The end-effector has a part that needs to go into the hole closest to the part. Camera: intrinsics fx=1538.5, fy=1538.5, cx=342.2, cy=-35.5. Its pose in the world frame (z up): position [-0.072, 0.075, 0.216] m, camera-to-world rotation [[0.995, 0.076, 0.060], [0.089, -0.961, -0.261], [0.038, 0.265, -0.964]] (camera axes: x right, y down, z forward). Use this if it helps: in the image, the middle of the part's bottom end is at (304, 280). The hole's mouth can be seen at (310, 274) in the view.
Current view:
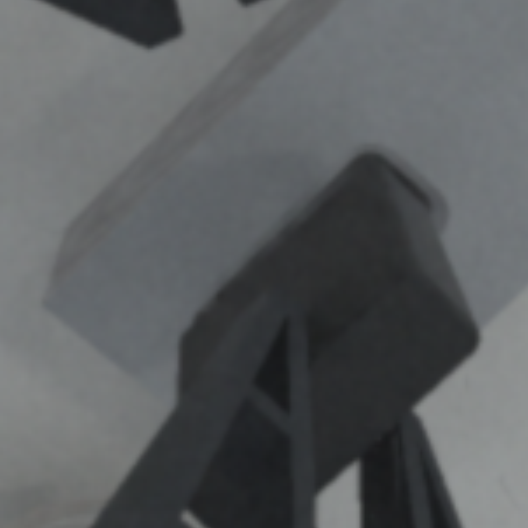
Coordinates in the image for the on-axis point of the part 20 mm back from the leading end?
(315, 345)
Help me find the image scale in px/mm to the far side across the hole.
6.7
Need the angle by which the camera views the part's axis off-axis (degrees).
22 degrees
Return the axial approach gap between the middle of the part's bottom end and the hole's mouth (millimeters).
10 mm
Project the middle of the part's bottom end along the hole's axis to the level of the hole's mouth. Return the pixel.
(303, 245)
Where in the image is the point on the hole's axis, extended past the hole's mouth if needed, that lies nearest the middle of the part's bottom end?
(312, 311)
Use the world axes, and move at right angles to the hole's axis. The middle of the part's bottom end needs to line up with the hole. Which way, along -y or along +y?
-y
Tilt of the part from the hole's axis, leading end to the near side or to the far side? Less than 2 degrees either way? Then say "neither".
Far side
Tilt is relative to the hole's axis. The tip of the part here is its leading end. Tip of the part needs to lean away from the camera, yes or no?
No
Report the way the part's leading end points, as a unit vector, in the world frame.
[-0.04, -0.09, -0.99]
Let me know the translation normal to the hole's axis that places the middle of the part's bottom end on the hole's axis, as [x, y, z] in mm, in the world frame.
[1.4, -4.3, 0.0]
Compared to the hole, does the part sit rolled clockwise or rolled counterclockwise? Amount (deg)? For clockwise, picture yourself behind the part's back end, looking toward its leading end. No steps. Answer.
Clockwise, 3 degrees
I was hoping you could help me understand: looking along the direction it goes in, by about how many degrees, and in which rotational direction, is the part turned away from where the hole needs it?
3° clockwise
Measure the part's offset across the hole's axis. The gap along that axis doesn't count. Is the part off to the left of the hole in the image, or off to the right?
It's off to the left.
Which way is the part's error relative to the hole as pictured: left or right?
Left
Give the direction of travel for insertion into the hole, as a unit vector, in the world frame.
[0.00, 0.00, -1.00]
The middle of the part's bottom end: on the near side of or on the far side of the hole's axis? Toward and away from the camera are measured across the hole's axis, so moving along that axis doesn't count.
Near side
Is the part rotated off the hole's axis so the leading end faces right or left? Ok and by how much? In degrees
Left, 3 degrees
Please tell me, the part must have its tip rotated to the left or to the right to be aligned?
To the right.
